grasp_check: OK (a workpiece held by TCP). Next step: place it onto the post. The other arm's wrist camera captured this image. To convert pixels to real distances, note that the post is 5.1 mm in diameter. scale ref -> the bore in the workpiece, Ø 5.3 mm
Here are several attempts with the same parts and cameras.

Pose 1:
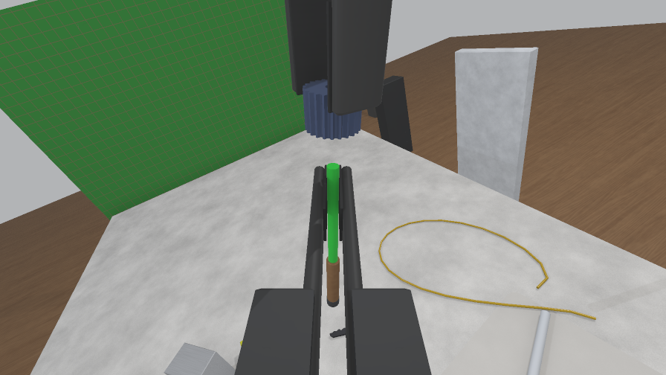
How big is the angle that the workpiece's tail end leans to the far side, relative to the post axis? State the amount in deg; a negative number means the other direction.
0
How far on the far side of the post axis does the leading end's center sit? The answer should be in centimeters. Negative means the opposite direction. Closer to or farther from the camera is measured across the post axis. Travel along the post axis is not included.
0.00
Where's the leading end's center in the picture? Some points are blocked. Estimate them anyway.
(332, 127)
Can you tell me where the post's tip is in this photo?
(332, 166)
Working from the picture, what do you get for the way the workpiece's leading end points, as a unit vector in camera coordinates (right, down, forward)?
[0.00, 0.81, 0.59]

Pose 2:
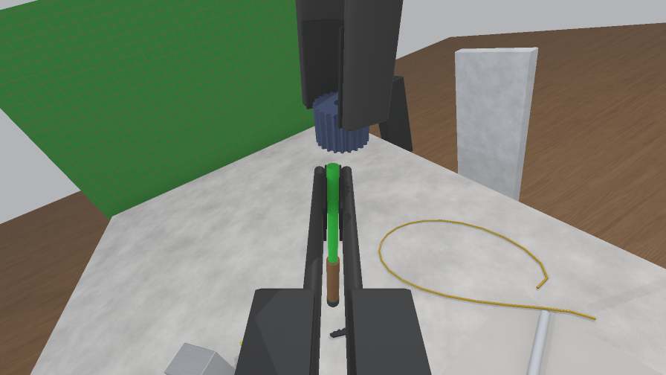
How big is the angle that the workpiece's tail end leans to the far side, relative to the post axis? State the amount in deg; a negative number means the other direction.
-6
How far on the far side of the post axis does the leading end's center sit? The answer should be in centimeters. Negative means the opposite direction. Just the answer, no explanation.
0.26
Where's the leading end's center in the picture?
(342, 138)
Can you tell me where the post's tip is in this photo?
(332, 166)
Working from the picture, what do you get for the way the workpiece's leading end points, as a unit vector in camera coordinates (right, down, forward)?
[0.05, 0.74, 0.67]

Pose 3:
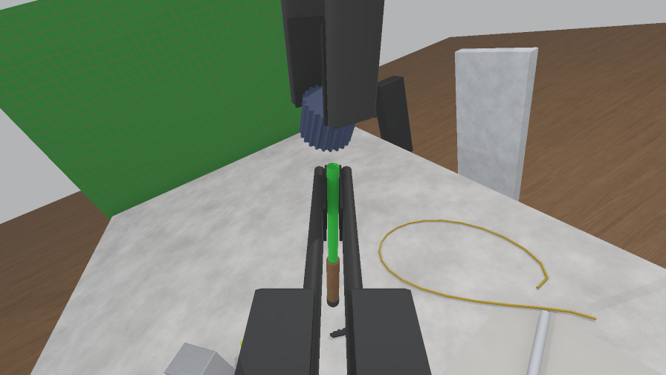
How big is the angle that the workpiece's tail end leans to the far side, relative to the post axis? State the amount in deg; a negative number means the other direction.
-17
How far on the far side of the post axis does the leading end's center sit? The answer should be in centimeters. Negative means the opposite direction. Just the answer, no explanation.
0.47
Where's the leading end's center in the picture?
(325, 133)
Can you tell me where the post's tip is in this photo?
(332, 166)
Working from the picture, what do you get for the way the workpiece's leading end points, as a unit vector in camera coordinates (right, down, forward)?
[-0.18, 0.59, 0.79]

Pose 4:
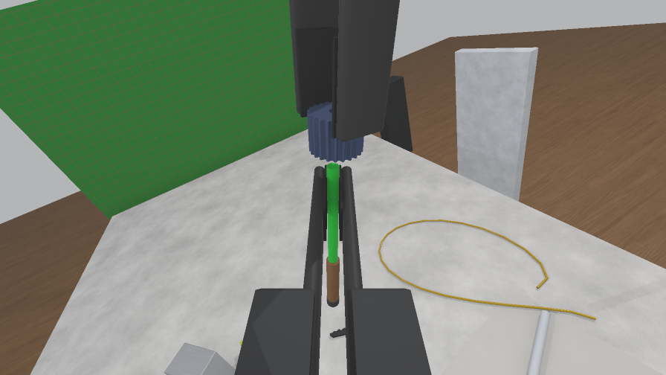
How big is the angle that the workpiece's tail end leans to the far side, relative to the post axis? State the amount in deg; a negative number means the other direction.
0
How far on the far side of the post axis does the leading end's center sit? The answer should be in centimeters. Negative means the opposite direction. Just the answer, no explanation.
-0.19
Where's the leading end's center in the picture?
(336, 148)
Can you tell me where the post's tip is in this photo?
(332, 166)
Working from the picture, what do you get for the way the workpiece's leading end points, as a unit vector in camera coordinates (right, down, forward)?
[0.00, 0.81, 0.59]

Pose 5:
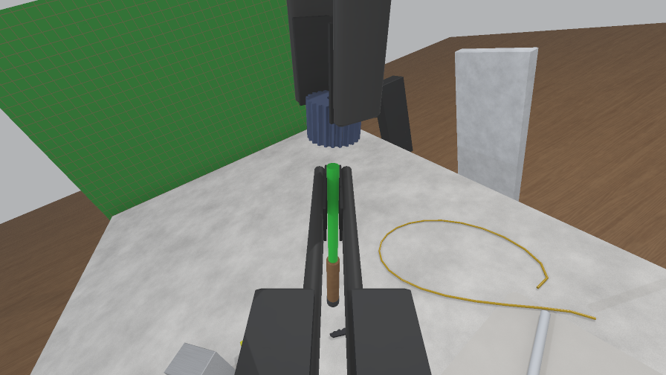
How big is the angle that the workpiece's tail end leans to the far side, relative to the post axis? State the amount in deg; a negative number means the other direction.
1
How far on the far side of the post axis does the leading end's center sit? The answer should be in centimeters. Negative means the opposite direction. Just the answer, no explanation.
0.28
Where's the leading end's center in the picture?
(333, 136)
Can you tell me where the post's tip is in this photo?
(332, 166)
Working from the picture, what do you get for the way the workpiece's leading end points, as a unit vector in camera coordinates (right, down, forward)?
[-0.02, 0.82, 0.58]

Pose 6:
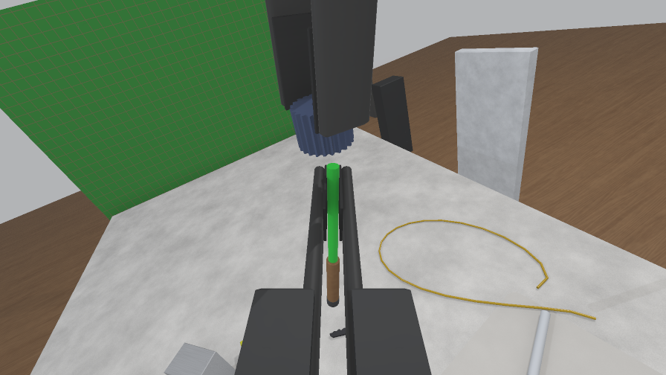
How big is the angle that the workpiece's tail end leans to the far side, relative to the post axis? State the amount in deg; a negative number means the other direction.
-3
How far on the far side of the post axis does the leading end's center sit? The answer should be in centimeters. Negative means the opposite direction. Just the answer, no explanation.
-0.31
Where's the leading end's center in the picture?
(326, 141)
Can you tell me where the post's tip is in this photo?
(332, 166)
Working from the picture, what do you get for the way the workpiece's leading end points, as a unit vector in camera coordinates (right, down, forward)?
[0.13, 0.76, 0.63]

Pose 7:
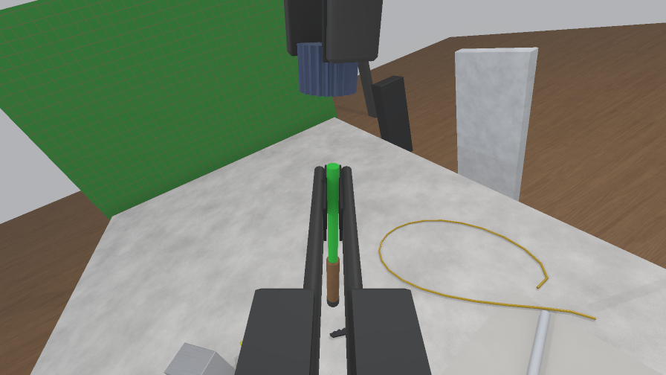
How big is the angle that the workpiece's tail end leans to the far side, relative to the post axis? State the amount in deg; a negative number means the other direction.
5
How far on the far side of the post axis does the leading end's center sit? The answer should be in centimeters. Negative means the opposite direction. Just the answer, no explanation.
0.49
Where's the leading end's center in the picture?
(328, 90)
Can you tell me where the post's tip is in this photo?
(332, 166)
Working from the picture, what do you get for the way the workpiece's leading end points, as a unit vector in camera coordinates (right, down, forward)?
[-0.01, 0.86, 0.52]
